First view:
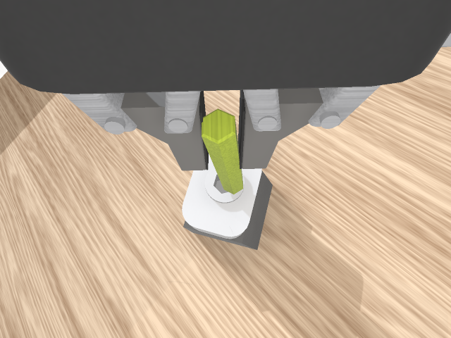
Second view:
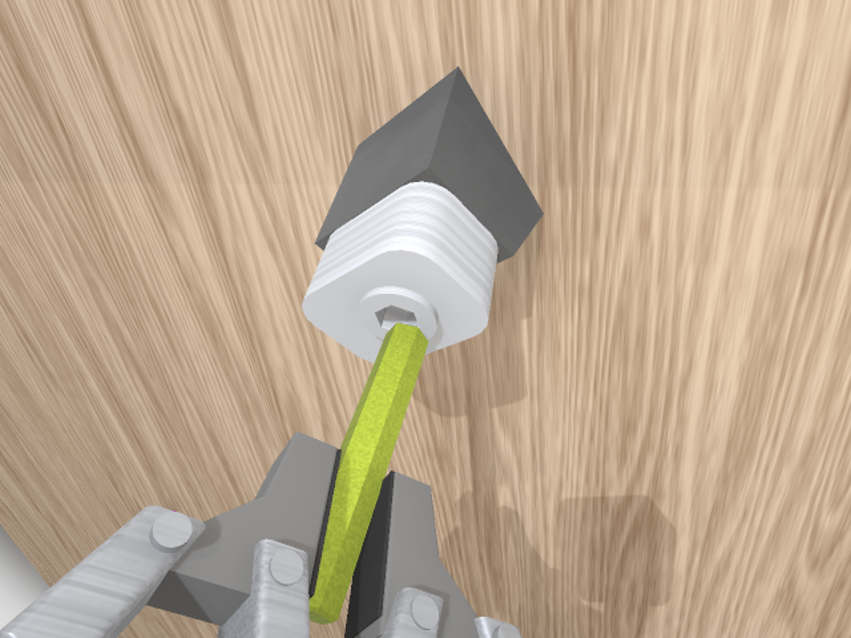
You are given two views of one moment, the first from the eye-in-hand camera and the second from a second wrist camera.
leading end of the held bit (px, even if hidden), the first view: (233, 184)
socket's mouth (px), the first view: (224, 182)
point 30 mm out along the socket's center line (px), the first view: (224, 162)
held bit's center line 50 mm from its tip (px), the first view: (221, 137)
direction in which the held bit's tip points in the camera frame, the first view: [0.09, 0.30, 0.95]
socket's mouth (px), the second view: (397, 320)
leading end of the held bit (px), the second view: (408, 335)
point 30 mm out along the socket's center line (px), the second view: (363, 444)
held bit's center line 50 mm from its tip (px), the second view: (325, 562)
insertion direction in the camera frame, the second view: [0.18, -0.78, 0.60]
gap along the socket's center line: 1.6 mm
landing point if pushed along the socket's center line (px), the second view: (409, 329)
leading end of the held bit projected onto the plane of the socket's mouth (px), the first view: (233, 184)

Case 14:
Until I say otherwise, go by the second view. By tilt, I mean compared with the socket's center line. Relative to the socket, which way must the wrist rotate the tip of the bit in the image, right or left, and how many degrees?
Left, 5 degrees

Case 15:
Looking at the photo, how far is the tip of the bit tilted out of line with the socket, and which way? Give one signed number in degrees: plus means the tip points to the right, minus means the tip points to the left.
5°

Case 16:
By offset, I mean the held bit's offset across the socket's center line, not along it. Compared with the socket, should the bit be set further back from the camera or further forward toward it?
Further forward

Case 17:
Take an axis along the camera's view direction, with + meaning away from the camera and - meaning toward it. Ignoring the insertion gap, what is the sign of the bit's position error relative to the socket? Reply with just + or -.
+

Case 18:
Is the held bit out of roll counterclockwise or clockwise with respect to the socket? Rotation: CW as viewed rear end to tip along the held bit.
counterclockwise

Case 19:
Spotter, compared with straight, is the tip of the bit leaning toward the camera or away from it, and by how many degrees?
Away from the camera, 3°

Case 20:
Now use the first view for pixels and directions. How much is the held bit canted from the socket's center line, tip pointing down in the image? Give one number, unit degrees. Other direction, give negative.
1

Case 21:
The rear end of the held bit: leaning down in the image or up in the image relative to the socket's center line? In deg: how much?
up, 1°
